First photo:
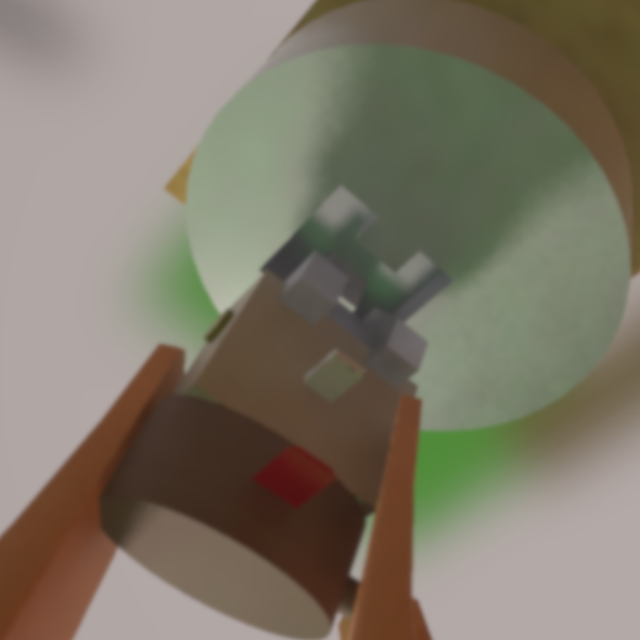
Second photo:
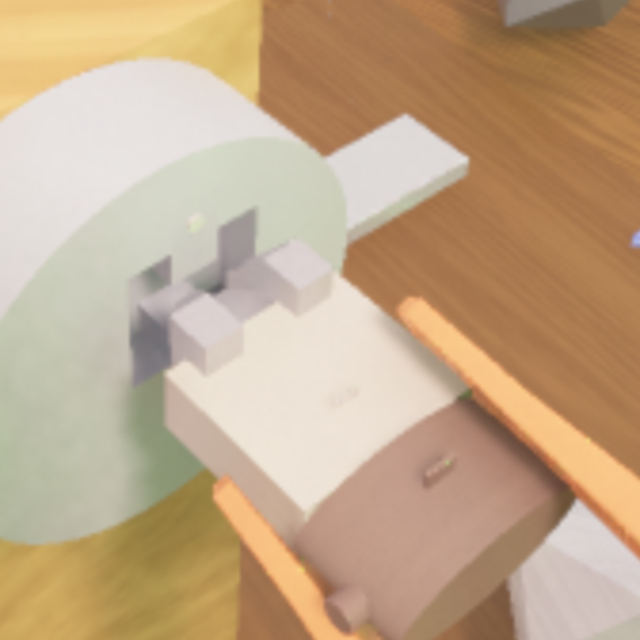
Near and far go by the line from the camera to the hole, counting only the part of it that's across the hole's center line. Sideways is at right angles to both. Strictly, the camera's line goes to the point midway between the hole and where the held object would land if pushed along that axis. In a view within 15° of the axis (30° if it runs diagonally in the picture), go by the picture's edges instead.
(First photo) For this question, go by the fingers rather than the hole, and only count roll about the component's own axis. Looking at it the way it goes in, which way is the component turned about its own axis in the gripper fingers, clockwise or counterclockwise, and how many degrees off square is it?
29° clockwise
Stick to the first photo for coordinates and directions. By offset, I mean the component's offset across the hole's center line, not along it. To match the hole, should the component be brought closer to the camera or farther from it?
Closer
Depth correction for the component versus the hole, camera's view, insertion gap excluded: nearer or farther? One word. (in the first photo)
nearer
